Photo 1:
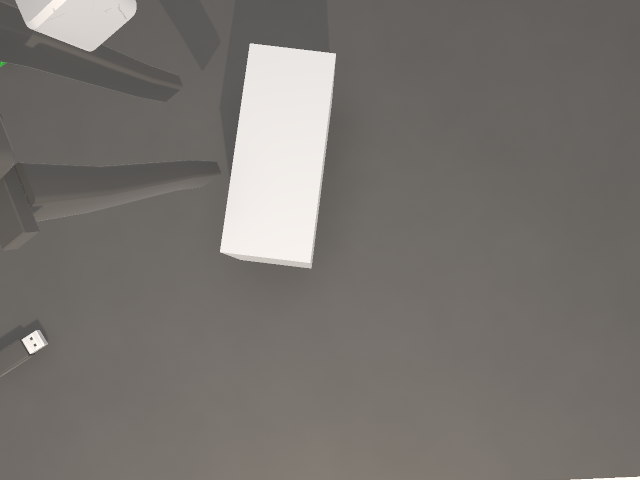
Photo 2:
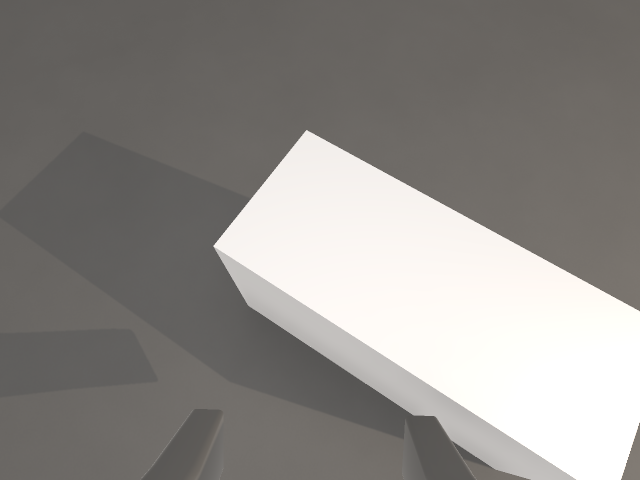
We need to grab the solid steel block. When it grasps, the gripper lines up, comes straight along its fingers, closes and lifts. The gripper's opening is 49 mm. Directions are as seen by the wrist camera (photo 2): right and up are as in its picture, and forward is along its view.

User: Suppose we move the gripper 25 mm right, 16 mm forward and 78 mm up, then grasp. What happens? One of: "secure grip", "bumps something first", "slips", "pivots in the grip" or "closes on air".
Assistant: closes on air

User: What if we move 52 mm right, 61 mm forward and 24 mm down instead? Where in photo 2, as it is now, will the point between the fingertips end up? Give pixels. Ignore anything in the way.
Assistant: (441, 430)

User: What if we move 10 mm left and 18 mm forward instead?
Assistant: (281, 416)
